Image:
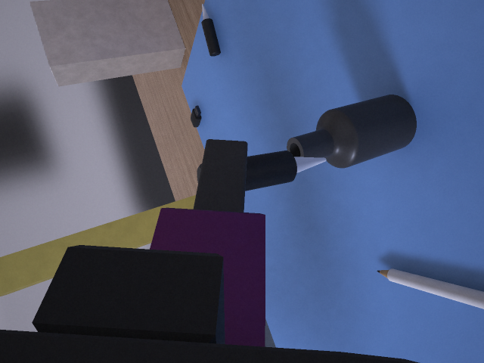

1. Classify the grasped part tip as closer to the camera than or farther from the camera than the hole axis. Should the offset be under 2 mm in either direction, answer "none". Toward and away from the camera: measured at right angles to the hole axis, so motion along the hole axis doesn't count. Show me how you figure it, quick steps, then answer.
Tip at (325, 159), hole at (295, 151)
Gap along the axis ≈ 1.5 mm
Pushed straight in, it lands at (327, 158)
Its miss has a component of 29.3 px closer to the camera
Scale that way ≈ 1.35 px/mm
Offset = 29.3 / 1.35 = 21.7 mm
=> Closer

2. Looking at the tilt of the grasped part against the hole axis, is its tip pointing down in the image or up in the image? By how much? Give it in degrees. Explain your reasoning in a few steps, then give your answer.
Tip at (325, 159)
30 mm back along its center line: (258, 171)
If it were straight, that would be at (260, 180)
The difference has a component of 9.4 px up in the image
At about 2.73 px/mm, that's 9.4 / 2.73 = 3.4 mm
Its rear end leans asin(3.4 / 30) = 7° that way, so its tip points down in the image
=> 7 deg down

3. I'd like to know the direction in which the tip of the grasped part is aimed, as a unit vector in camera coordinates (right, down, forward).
[0.91, -0.17, 0.37]

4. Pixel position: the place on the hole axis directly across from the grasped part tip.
(292, 152)
